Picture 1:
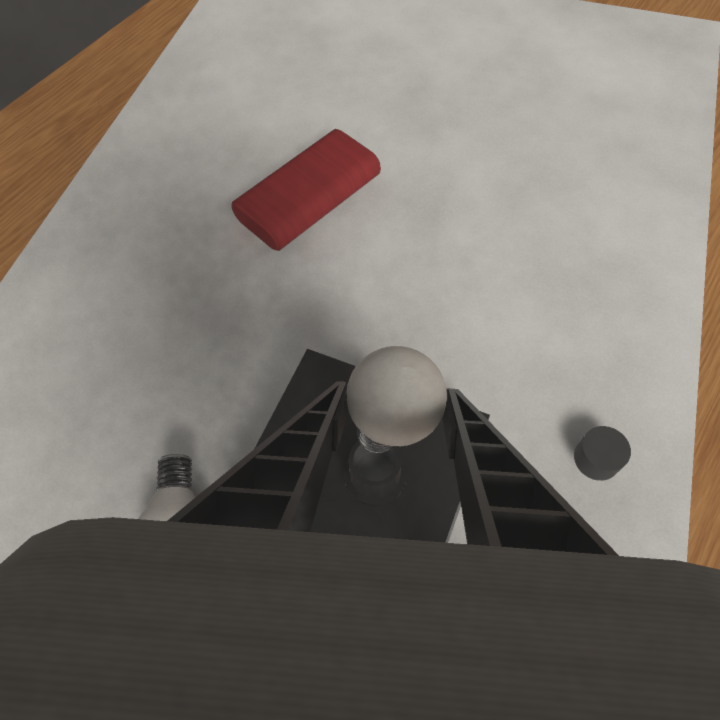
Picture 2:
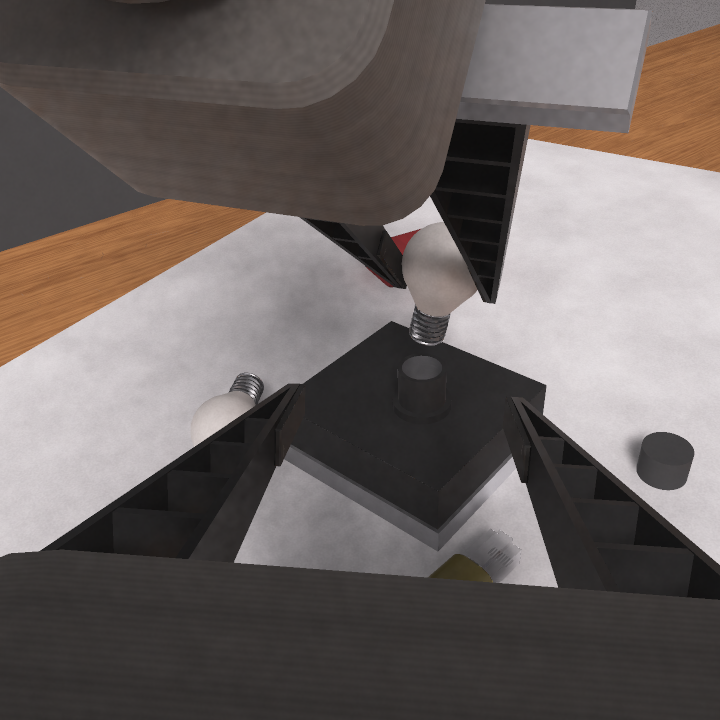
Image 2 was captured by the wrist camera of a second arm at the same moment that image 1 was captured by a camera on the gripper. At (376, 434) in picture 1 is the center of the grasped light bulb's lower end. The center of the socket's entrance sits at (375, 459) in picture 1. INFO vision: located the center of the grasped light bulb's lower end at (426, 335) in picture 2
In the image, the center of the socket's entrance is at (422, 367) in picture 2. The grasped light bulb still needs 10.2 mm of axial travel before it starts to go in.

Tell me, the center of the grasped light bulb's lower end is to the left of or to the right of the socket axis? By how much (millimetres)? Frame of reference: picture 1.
0.4 mm right
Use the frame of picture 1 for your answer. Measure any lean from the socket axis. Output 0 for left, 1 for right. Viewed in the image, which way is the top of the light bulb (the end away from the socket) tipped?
1
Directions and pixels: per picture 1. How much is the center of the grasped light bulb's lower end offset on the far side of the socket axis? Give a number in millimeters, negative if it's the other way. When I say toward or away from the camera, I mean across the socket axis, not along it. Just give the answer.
4.1
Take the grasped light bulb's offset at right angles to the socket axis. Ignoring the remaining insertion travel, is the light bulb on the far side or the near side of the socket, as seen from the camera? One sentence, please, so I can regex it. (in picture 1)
It is on the far side.
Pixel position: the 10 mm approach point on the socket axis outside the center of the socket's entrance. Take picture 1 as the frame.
(374, 448)
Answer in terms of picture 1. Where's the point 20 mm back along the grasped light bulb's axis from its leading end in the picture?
(390, 406)
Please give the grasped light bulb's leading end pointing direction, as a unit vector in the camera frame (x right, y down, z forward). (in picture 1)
[-0.17, 0.47, 0.87]
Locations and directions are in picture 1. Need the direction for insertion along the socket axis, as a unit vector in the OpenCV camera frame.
[0.03, 0.48, 0.88]
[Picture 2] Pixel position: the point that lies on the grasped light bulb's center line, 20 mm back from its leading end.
(439, 283)
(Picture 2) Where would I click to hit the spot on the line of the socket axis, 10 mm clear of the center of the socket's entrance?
(422, 342)
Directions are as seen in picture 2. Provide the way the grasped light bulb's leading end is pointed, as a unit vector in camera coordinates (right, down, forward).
[-0.14, 0.77, 0.63]
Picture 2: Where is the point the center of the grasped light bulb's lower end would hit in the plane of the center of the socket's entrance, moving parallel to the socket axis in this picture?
(426, 360)
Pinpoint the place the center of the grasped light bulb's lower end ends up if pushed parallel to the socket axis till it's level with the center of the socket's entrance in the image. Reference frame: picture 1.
(376, 447)
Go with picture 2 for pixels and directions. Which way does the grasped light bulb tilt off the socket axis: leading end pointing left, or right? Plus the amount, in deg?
10.8° left
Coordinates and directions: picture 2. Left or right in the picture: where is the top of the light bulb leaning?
Right
